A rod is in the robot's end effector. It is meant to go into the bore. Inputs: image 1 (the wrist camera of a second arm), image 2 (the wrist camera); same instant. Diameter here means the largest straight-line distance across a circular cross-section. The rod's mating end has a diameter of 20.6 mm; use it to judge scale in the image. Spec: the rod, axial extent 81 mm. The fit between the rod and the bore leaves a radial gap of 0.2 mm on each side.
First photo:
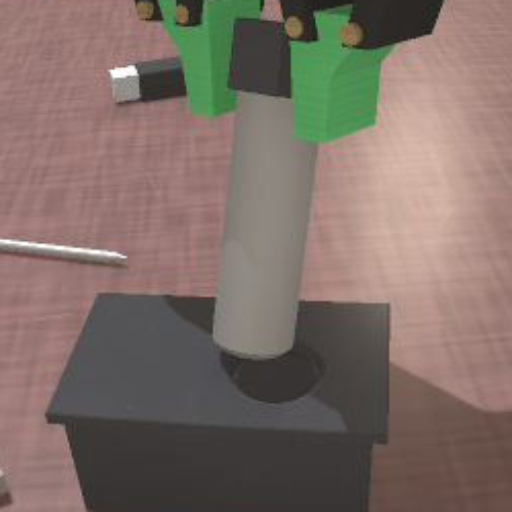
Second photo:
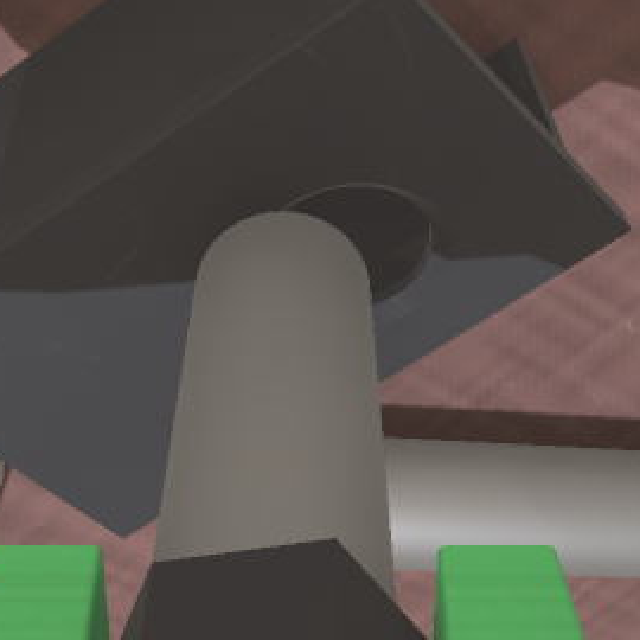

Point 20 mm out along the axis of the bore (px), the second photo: (375, 392)
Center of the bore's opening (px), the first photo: (276, 370)
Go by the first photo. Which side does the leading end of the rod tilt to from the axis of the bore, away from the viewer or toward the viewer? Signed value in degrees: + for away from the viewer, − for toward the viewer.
-18
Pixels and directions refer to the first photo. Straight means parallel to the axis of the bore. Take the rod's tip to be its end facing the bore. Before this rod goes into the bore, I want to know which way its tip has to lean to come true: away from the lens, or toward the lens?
Away from the lens
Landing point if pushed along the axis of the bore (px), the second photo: (280, 266)
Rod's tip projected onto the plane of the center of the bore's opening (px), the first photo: (252, 355)
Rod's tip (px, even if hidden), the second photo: (282, 284)
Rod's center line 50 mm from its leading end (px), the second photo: (273, 557)
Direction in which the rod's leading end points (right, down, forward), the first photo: [-0.11, 0.96, 0.27]
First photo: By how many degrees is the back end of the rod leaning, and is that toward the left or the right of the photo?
9°, toward the right.
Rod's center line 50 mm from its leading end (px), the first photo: (274, 152)
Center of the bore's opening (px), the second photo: (349, 260)
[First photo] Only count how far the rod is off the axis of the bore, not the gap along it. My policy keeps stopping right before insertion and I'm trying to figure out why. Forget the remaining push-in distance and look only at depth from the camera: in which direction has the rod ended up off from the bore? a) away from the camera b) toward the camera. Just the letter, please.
a
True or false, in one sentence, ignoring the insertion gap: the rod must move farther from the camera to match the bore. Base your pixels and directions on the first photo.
False, it must not move farther from the camera.
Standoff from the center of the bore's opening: 3.0 mm
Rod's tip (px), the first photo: (251, 346)
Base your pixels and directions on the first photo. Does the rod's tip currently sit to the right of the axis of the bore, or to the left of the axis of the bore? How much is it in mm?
Left, 5.8 mm
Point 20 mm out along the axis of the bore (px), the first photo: (273, 306)
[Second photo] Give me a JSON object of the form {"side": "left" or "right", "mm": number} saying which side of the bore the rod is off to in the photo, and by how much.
{"side": "left", "mm": 8.4}
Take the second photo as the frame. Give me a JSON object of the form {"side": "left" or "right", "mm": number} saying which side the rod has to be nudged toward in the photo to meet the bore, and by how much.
{"side": "right", "mm": 8.4}
